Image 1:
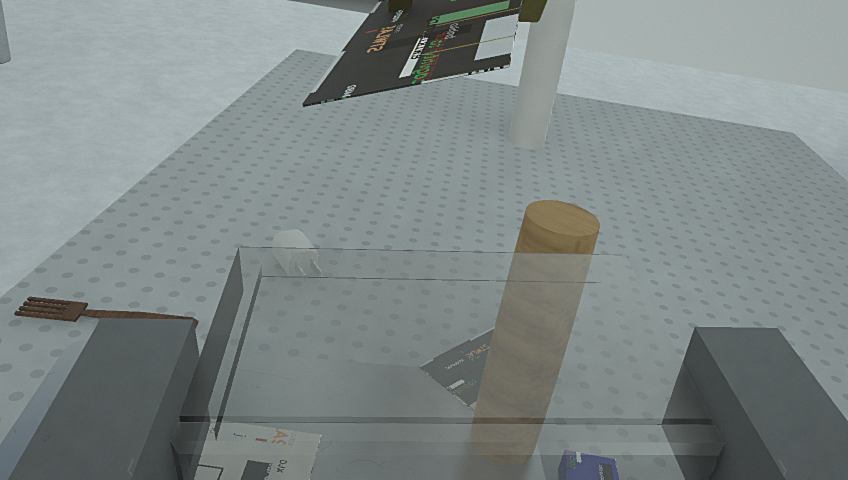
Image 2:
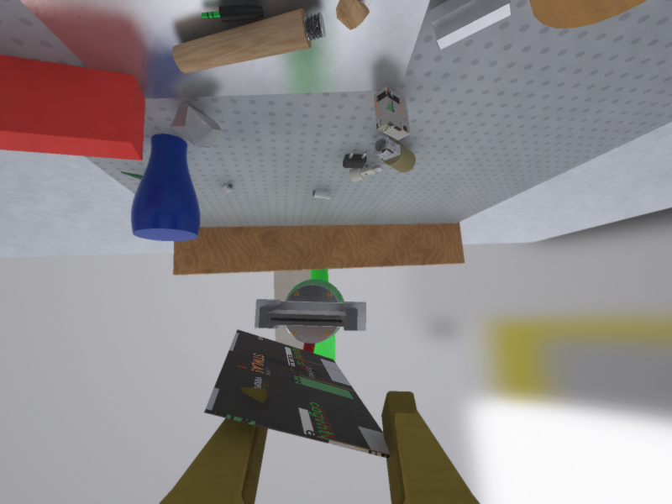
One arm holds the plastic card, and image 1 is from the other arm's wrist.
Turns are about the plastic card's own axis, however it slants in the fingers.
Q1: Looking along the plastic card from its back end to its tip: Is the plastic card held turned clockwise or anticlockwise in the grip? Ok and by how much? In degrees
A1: clockwise, 19°
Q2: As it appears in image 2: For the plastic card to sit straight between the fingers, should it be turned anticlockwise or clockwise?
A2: anticlockwise
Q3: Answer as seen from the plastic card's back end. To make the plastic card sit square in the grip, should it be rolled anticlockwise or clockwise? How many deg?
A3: anticlockwise, 19°
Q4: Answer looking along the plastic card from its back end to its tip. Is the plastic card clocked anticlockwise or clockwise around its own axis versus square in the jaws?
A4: clockwise
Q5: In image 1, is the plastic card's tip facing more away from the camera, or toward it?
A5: toward
